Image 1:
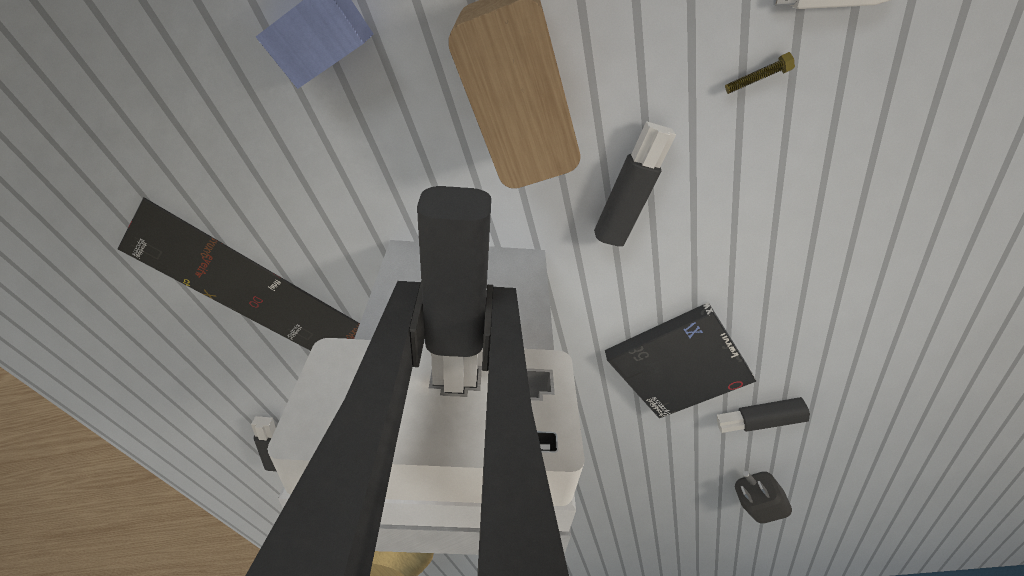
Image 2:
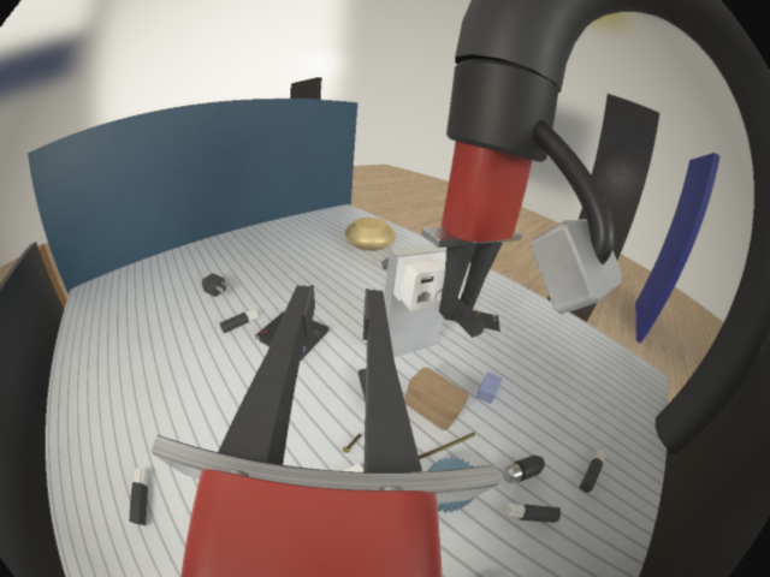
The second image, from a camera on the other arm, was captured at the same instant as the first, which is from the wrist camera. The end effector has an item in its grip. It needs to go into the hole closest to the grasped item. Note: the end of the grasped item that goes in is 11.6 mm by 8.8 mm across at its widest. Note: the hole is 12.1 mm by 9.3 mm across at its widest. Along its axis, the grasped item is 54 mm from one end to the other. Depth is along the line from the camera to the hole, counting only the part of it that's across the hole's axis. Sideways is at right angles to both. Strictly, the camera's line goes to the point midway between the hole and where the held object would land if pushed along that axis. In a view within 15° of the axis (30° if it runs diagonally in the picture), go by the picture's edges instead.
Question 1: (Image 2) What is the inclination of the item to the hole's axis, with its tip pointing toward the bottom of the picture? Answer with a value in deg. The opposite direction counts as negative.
0

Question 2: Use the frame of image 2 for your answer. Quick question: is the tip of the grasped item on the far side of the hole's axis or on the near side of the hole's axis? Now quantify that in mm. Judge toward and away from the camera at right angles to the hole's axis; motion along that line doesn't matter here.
0.0 mm
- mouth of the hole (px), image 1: [456, 376]
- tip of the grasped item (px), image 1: [455, 376]
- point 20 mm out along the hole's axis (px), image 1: [456, 324]
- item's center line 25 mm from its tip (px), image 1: [455, 309]
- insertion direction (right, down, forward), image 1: [-0.07, 0.77, 0.64]
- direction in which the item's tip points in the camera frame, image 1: [-0.07, 0.77, 0.64]
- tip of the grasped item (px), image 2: [441, 294]
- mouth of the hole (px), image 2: [441, 294]
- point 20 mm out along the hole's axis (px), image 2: [454, 306]
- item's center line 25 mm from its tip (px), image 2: [457, 309]
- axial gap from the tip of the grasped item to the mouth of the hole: 0.2 mm
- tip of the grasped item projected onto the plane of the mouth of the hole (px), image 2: [441, 294]
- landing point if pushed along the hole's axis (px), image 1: [455, 377]

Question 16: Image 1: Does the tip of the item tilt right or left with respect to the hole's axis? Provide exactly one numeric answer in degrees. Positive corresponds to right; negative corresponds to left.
0
